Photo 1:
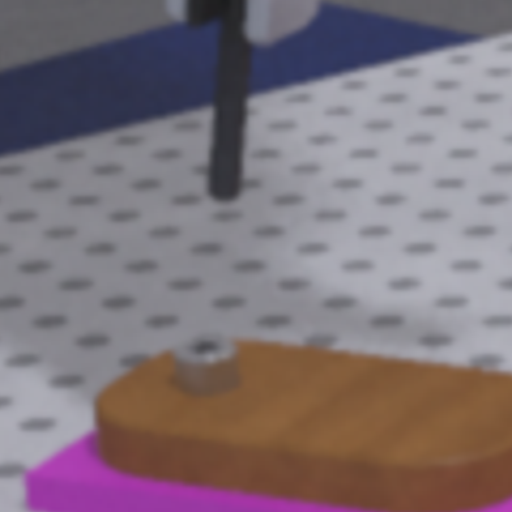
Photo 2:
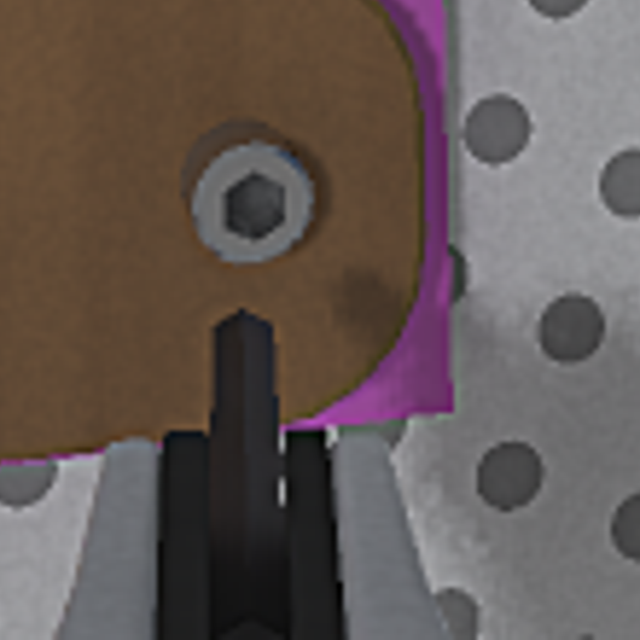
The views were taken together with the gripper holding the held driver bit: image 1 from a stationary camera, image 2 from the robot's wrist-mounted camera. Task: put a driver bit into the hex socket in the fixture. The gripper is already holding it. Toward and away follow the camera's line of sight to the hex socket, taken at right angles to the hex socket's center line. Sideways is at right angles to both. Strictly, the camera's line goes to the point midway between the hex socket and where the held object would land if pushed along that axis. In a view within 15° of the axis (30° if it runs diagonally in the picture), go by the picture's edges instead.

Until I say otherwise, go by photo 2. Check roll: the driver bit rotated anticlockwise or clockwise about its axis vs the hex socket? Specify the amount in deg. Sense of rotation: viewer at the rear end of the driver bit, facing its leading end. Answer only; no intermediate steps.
0°

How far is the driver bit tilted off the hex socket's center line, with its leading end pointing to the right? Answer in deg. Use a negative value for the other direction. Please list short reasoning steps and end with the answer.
Leading end at [242, 342]
20 mm back along its center line: [247, 529]
If it were straight, that would be at [328, 527]
The difference has a component of 73.9 px to the left
At about 22.09 px/mm, that's 73.9 / 22.09 = 3.3 mm
Its rear end leans asin(3.3 / 20) = 9° that way, so its leading end points to the right
=> 9

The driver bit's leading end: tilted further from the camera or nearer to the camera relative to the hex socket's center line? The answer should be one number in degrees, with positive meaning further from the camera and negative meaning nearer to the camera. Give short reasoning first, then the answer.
Leading end at [242, 342]
20 mm back along its center line: [247, 529]
If it were straight, that would be at [328, 527]
The difference has a component of 35.5 px nearer to the camera
At about 20.55 px/mm, that's 35.5 / 20.55 = 1.7 mm
Its rear end leans asin(1.7 / 20) = 5° that way, so its leading end points further from the camera
=> 5

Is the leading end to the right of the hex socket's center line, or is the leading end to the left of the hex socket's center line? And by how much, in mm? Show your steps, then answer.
Leading end at [242, 342], hex socket at [254, 207]
Gap along the axis ≈ 19.1 mm
Pushed straight in, it lands at [181, 208]
Its miss has a component of 66.6 px to the left
Scale that way ≈ 16.54 px/mm
Offset = 66.6 / 16.54 = 4.0 mm
=> 4.0 mm left

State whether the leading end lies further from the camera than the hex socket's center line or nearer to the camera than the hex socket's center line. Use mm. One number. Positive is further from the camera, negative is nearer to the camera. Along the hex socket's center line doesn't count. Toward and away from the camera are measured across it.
-2.2

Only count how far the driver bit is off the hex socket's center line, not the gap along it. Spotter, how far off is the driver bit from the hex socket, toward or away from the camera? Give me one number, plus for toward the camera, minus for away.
+2.2 mm

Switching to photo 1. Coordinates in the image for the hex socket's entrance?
[205, 347]

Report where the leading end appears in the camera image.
[223, 197]

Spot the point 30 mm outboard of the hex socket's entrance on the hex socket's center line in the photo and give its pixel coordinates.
[181, 100]

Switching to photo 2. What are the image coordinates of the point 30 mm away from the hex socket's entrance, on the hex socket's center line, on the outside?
[376, 432]

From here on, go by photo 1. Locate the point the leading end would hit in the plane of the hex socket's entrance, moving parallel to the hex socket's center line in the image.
[237, 352]
